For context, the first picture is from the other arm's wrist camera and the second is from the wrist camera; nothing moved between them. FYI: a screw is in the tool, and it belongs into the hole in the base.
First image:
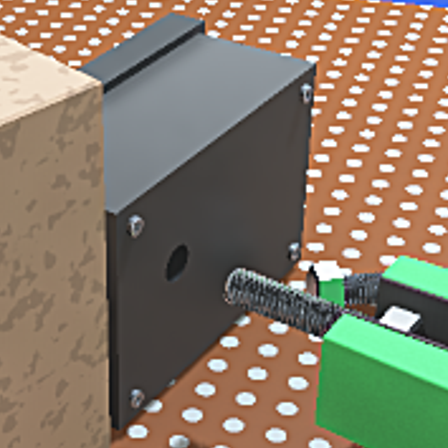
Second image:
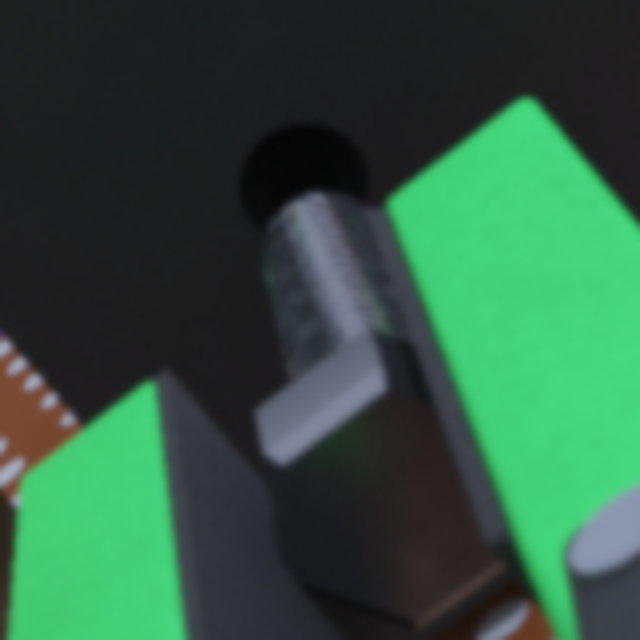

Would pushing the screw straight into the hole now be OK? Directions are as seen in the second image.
Yes. It's lined up and straight, so guide it straight in.
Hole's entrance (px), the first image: (177, 263)
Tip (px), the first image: (233, 284)
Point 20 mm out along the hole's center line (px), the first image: (258, 294)
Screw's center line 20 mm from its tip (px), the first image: (319, 317)
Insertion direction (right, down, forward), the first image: [-0.79, -0.31, 0.53]
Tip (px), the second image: (325, 252)
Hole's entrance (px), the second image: (304, 185)
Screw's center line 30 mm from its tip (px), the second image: (378, 432)
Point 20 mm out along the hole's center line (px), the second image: (334, 283)
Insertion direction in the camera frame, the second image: [0.00, -0.35, 0.94]
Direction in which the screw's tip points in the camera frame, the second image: [0.00, -0.35, 0.94]
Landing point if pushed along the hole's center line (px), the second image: (304, 186)
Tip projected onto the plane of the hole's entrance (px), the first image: (177, 263)
